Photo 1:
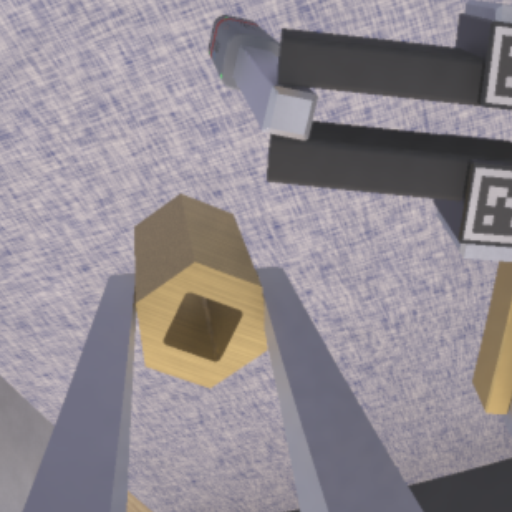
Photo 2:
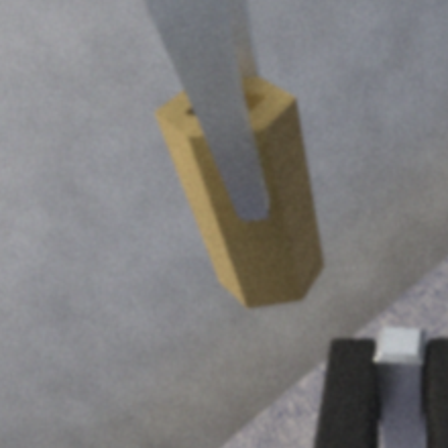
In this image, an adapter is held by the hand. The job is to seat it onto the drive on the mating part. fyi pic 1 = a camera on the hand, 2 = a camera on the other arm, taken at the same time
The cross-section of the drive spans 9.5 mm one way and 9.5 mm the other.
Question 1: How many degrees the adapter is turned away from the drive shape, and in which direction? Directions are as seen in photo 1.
11.6° clockwise

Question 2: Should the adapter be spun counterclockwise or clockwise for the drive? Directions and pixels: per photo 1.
Counterclockwise

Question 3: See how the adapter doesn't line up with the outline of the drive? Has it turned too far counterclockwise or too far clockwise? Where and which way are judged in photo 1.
clockwise

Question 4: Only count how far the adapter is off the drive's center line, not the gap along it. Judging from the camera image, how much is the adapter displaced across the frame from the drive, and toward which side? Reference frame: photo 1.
27.6 mm toward the left

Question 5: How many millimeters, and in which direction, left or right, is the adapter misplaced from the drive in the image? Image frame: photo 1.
27.6 mm, left

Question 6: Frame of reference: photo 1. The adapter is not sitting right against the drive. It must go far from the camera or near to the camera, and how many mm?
Near to the camera, by 18.1 mm.

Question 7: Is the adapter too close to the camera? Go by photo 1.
No.

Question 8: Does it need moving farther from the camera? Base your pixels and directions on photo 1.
No.

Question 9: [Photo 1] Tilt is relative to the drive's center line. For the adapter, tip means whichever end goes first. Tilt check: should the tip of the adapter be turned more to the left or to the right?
right

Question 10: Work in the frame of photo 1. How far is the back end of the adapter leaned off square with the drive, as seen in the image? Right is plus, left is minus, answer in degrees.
2.1°
